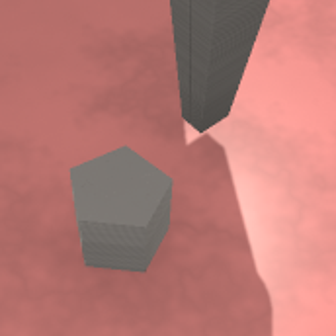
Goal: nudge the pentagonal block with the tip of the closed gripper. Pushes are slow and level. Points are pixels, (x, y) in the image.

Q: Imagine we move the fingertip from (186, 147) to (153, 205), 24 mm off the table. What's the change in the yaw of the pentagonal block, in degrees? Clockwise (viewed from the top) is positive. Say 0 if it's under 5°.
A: 29
